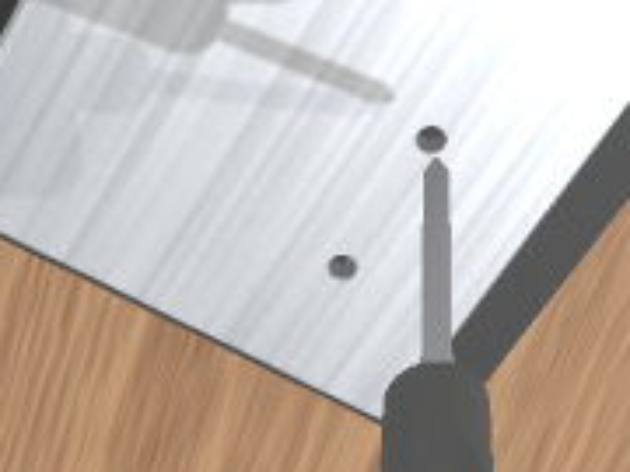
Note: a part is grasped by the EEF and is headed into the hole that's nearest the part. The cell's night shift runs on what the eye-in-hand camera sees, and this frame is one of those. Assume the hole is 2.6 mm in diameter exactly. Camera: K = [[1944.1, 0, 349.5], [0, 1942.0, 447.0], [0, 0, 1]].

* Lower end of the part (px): (436, 158)
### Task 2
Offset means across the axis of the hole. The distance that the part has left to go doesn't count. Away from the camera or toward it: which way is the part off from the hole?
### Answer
toward
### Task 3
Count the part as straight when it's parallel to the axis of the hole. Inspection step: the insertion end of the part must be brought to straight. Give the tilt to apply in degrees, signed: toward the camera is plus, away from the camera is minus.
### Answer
3.2°
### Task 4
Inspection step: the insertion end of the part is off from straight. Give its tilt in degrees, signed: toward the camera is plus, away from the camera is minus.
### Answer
-3.2°
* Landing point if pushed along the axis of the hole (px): (433, 112)
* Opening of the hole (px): (431, 140)
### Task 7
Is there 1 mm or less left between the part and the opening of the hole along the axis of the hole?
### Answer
No
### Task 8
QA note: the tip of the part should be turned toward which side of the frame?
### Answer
Left
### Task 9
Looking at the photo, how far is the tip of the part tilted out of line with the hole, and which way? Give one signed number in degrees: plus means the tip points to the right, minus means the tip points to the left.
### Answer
1.6°
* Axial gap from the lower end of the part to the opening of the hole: 8.9 mm
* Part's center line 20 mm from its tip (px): (436, 265)
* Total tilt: 3.6°
